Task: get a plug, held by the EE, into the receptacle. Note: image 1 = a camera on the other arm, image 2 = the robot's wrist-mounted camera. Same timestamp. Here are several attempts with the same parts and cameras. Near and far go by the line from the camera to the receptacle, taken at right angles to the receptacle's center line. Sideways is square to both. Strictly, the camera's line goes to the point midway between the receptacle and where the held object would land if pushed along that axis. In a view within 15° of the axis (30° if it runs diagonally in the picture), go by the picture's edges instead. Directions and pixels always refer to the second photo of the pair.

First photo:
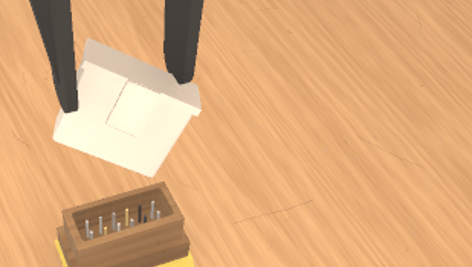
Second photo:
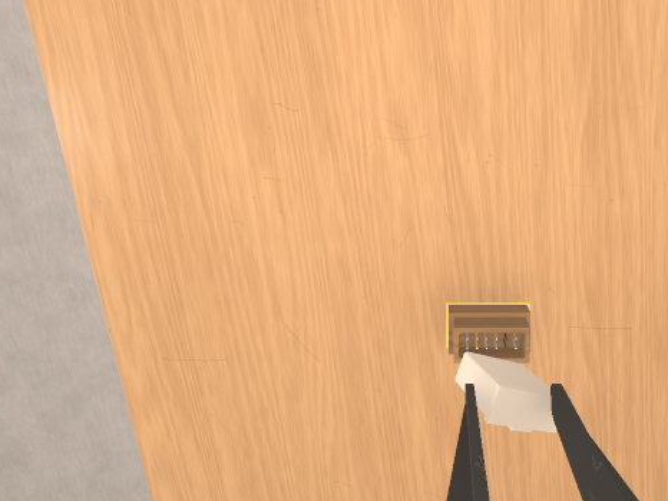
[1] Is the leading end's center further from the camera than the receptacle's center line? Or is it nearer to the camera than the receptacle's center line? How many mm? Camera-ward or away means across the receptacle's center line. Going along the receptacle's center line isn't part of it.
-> nearer, 4.3 mm
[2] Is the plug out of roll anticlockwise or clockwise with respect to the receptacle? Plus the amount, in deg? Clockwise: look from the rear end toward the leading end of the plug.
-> clockwise, 24.1°
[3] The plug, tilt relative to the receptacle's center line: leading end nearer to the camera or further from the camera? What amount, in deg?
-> nearer, 5.7°

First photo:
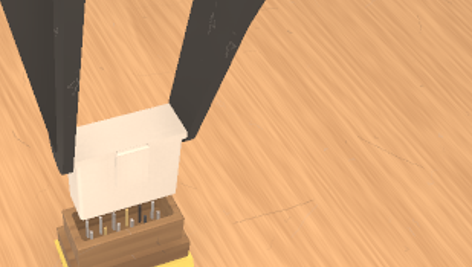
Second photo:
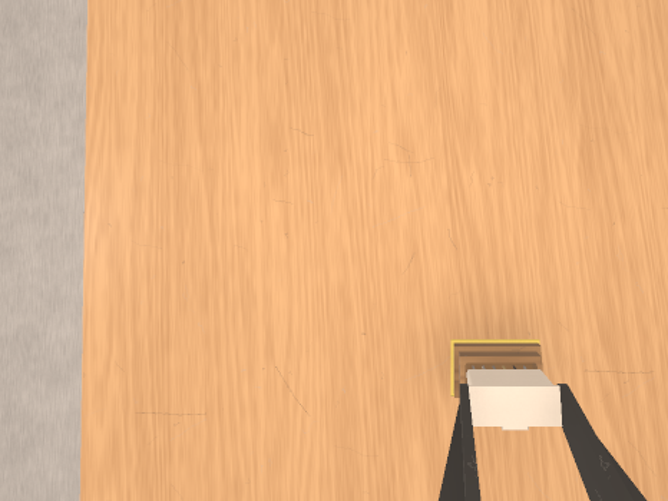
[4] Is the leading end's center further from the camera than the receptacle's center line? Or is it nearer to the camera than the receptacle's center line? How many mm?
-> 0.0 mm
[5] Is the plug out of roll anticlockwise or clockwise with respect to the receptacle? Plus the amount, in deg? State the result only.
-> 0.0°
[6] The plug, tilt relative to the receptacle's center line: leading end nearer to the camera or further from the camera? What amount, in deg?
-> 0.0°

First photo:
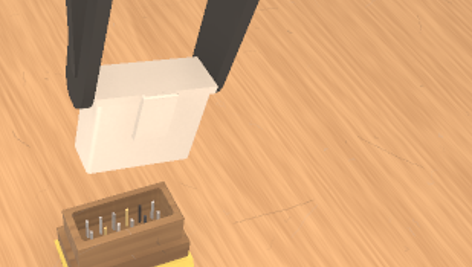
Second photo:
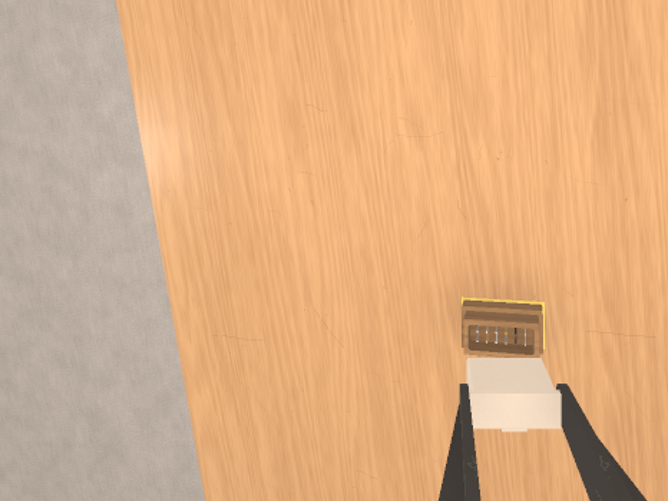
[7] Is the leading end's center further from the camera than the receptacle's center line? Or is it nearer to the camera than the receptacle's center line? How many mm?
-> further, 0.5 mm
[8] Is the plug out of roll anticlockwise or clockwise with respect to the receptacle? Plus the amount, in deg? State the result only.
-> 0.0°
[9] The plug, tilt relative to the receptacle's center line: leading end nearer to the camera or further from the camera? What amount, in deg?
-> nearer, 0.5°

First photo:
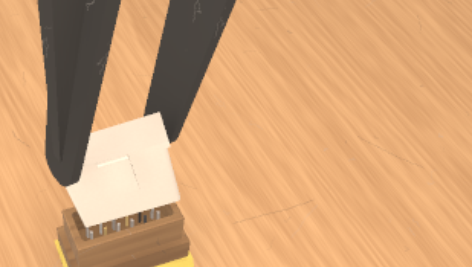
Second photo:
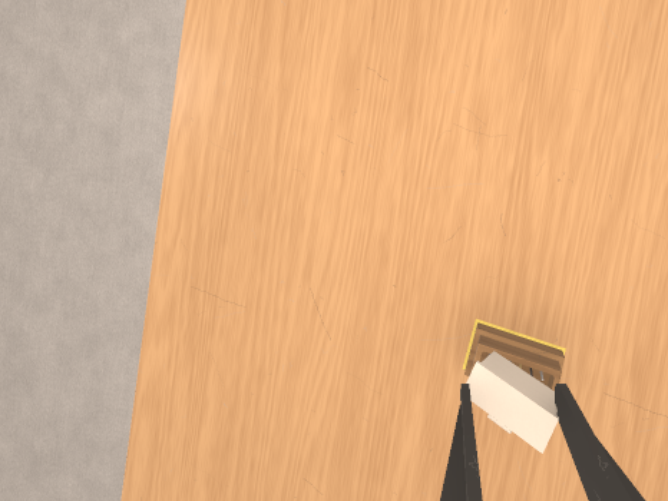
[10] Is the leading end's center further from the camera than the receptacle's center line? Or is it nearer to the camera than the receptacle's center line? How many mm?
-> further, 0.8 mm
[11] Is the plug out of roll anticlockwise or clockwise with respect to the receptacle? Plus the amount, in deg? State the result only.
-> clockwise, 11.1°
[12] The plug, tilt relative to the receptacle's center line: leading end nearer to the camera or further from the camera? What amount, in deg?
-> further, 9.3°

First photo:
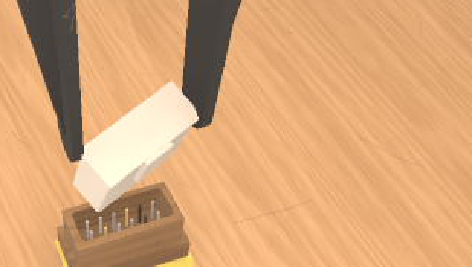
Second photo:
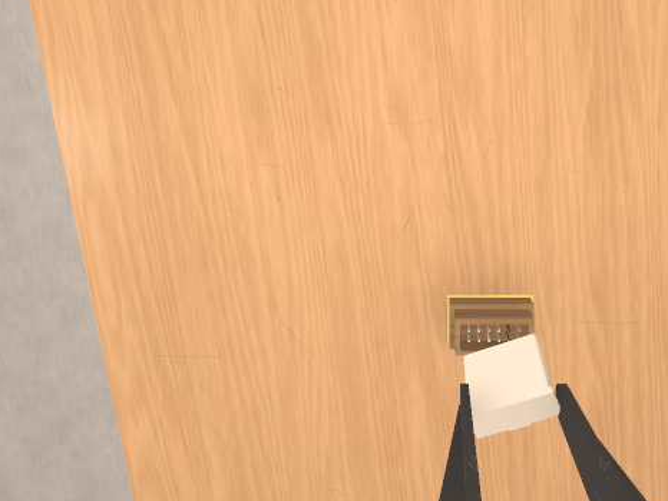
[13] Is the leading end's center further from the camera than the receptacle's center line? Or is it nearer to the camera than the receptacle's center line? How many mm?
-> nearer, 1.6 mm
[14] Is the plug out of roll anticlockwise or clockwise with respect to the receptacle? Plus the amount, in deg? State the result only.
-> anticlockwise, 22.8°
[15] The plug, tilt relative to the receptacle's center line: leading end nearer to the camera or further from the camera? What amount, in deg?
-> nearer, 23.9°
